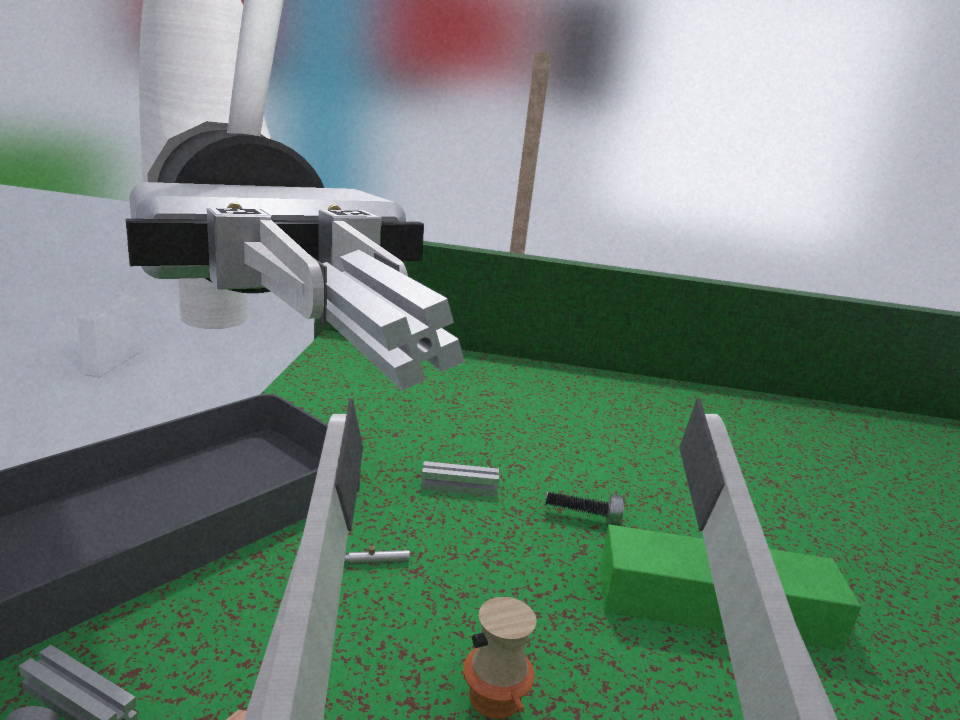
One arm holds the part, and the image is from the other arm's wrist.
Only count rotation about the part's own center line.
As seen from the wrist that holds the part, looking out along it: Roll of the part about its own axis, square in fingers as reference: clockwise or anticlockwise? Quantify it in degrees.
clockwise, 19.9°
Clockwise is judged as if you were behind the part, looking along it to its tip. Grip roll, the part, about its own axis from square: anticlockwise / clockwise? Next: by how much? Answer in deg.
clockwise, 19.9°
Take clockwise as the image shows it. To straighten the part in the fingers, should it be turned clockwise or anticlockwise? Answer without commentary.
clockwise
